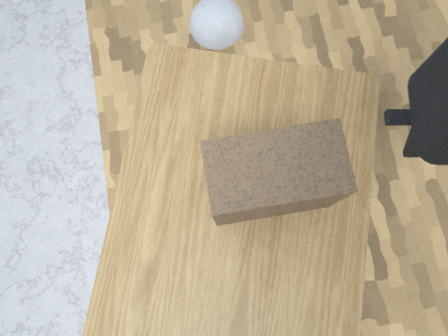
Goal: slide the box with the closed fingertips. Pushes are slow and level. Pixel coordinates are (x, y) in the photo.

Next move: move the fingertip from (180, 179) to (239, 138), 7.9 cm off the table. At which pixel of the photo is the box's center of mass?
(271, 177)

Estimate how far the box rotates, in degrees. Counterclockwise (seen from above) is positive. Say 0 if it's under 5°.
-25
